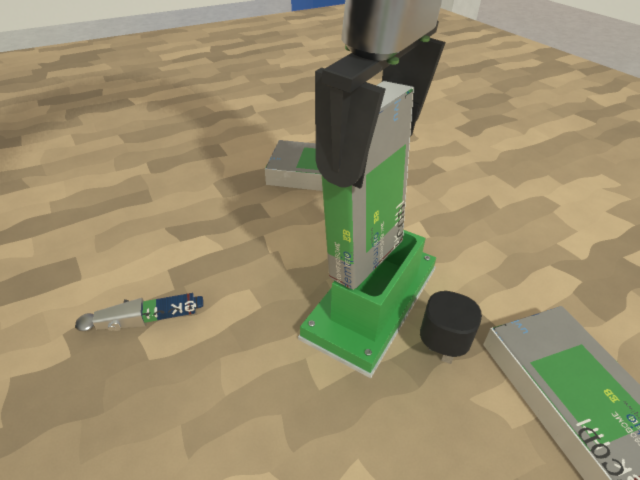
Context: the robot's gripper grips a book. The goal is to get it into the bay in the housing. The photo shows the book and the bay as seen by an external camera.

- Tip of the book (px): [367, 257]
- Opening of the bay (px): [381, 258]
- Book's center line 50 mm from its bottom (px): [367, 191]
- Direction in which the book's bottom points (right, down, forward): [0.07, 0.77, 0.63]
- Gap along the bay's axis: 2.0 mm
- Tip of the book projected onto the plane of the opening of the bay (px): [366, 260]
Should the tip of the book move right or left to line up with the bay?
Right
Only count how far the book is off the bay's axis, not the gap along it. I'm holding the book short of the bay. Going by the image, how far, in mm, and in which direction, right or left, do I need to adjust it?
9.1 mm, right
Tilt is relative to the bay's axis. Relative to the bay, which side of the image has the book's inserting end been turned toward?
Right
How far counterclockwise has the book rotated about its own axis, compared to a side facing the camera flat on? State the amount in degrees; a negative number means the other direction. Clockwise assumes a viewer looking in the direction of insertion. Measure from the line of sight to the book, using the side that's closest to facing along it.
-34
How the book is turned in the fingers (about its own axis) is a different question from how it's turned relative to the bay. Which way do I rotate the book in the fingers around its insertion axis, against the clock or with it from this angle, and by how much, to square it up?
Against the clock, 7°
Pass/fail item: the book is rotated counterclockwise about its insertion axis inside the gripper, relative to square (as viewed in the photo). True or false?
False
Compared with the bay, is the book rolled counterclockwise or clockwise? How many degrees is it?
Clockwise, 7°
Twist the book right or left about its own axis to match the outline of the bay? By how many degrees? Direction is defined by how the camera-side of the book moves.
Right, 7°
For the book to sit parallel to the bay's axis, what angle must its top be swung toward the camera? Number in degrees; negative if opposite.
1
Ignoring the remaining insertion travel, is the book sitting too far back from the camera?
No.
